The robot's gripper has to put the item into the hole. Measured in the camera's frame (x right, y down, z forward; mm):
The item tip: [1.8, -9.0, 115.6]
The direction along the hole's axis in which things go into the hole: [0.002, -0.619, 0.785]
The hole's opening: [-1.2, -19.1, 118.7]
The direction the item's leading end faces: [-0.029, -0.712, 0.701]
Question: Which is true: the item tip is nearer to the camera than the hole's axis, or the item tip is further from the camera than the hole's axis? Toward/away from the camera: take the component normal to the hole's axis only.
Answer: Further
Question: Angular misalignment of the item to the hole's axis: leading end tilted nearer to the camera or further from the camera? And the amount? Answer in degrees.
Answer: Nearer, 7°
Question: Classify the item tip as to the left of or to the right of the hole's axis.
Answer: Right
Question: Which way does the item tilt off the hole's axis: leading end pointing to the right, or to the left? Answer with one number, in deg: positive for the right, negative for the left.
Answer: -2
